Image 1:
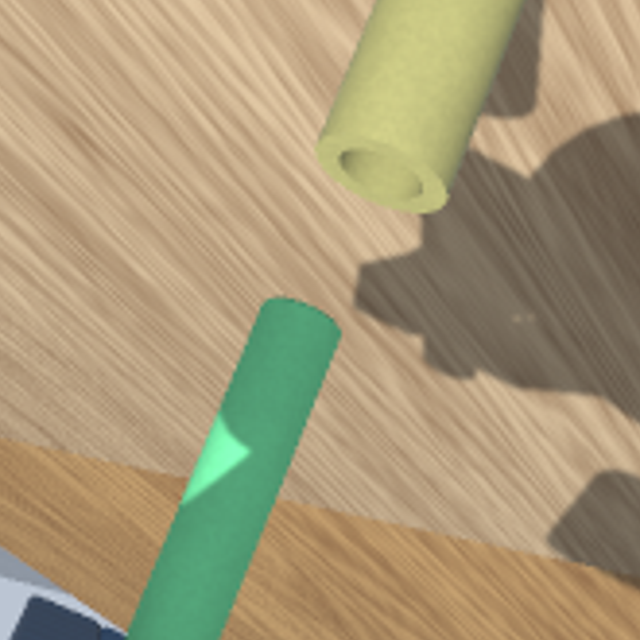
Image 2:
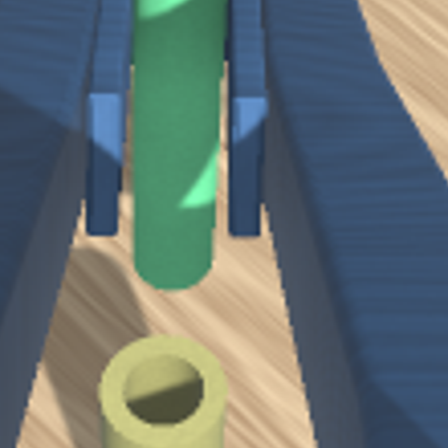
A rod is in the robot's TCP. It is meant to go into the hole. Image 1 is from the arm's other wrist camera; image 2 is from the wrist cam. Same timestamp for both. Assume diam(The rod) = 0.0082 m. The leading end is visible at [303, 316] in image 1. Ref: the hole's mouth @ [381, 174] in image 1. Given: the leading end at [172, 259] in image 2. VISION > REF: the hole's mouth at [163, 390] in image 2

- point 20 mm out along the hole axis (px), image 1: [304, 364]
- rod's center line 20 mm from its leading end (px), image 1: [226, 504]
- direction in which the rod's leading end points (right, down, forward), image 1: [0.35, -0.92, 0.19]
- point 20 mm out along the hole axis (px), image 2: [166, 287]
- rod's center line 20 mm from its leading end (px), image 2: [176, 144]
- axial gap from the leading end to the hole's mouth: 13.1 mm
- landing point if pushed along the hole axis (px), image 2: [171, 325]
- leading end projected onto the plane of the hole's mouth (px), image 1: [351, 197]

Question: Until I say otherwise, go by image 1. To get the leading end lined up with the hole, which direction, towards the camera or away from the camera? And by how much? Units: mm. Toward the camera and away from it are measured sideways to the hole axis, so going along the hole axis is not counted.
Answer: 7.5 mm towards
